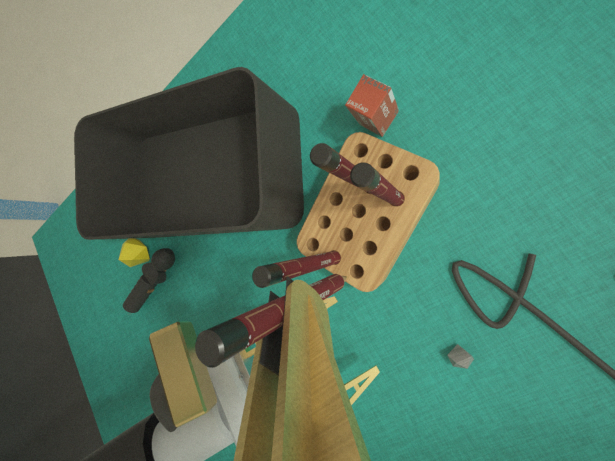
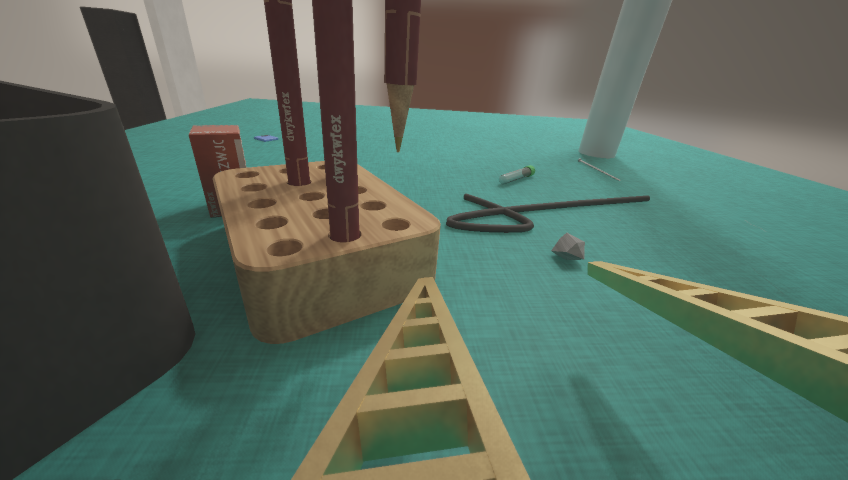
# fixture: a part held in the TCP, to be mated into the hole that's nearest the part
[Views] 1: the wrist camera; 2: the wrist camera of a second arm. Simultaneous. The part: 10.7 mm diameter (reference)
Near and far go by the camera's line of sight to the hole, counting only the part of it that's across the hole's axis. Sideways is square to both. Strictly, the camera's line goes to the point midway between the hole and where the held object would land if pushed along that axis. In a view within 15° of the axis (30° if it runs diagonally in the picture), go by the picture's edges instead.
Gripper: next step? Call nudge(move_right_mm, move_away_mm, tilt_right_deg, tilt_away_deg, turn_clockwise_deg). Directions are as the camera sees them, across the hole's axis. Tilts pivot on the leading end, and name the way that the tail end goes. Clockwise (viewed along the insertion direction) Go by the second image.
nudge(-0.1, 0.0, 0, 0, 0)
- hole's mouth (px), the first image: [356, 271]
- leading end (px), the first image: [346, 276]
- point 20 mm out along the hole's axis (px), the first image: [349, 275]
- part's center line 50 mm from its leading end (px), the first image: [320, 290]
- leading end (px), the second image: [398, 152]
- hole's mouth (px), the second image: [395, 223]
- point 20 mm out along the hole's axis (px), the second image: [397, 176]
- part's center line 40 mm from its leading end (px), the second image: [402, 20]
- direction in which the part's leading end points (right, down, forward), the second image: [-0.07, 0.87, 0.48]
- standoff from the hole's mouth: 29.0 mm
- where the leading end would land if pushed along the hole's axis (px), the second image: [395, 223]
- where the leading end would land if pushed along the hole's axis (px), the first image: [356, 271]
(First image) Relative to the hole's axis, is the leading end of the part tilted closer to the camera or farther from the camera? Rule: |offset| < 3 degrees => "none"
none
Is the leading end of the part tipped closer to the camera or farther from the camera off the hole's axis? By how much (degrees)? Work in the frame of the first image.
closer, 0.3 degrees
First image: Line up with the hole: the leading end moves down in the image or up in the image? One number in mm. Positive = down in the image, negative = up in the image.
-0.1
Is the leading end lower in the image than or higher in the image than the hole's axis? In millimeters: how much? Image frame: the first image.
lower, 0.1 mm
